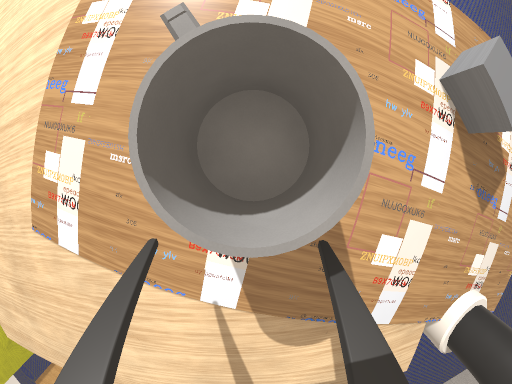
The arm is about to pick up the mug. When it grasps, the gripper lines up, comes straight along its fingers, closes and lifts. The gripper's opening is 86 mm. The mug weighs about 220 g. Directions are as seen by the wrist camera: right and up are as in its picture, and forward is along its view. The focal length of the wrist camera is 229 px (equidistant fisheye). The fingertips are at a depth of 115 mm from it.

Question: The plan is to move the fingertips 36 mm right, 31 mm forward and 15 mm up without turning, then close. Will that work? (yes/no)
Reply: no

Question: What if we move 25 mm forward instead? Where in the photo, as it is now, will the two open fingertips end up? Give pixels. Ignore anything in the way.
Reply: (173, 234) and (307, 235)

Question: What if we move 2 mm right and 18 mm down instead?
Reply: (163, 272) and (320, 274)

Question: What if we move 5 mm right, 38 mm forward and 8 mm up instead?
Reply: (186, 218) and (311, 219)
